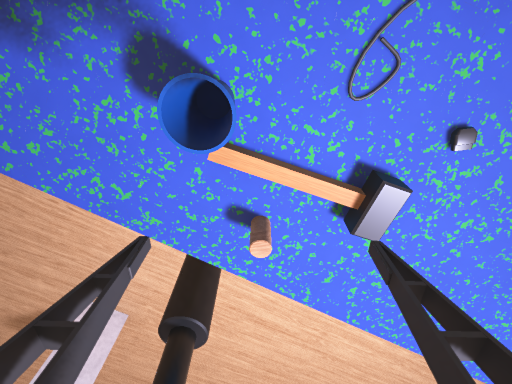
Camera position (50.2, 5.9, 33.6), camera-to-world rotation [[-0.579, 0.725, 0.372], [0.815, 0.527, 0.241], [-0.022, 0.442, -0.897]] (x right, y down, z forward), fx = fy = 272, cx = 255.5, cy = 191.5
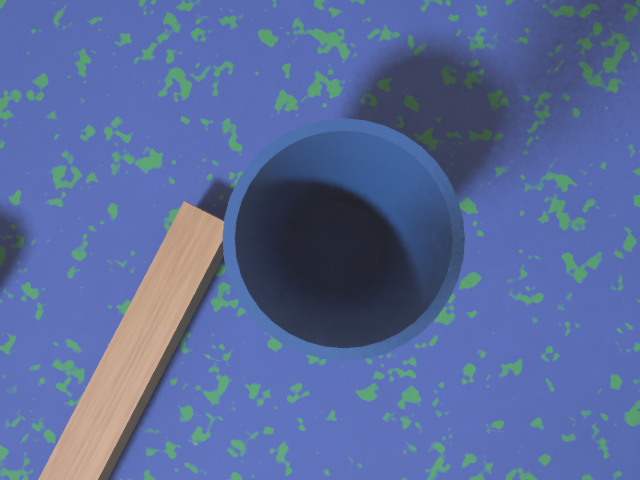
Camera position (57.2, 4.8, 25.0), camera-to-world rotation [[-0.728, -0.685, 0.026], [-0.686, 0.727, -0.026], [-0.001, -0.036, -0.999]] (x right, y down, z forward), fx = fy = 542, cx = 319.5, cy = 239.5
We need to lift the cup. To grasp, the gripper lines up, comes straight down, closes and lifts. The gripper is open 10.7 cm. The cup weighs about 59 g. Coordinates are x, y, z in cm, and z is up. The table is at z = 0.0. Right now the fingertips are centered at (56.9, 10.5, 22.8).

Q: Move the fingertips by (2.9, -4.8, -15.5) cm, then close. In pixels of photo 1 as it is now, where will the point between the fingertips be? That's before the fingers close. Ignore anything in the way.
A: (204, 144)

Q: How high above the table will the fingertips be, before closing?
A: 7.2 cm

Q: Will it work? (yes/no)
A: no

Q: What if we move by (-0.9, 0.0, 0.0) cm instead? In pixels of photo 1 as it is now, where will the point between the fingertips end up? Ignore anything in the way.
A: (270, 230)

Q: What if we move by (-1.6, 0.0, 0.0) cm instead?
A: (279, 221)
